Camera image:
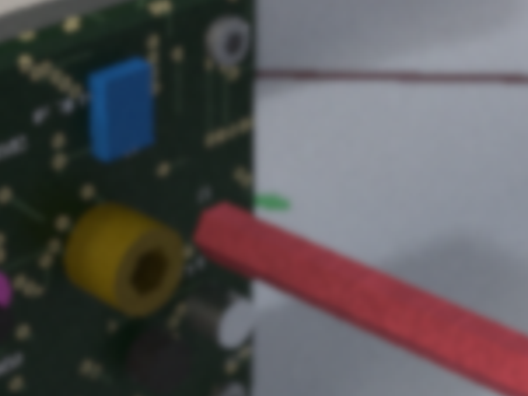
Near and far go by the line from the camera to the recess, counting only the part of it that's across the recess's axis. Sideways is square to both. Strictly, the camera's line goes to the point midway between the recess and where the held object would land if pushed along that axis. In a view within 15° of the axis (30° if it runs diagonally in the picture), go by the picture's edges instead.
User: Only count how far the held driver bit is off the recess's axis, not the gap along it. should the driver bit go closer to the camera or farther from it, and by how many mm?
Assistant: farther from the camera, 9.4 mm
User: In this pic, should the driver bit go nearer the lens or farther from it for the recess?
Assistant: Farther
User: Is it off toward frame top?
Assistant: Yes
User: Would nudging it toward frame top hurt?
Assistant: Yes
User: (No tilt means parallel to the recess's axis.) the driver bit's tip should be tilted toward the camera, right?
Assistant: yes
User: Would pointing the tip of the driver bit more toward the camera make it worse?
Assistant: No
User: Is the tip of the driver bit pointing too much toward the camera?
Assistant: No
